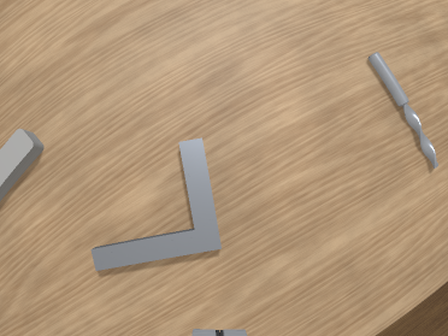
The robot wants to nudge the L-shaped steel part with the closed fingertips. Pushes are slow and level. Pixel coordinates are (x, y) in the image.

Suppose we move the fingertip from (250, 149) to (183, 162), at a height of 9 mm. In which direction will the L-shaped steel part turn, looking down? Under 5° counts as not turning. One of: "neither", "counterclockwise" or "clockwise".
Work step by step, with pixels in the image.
In the image, it goes mostly left.
The center of mass is at (172, 222).
The push's line passes above the center of mass.
Pushing left, above the center of mass, turns it counterclockwise.
Answer: counterclockwise
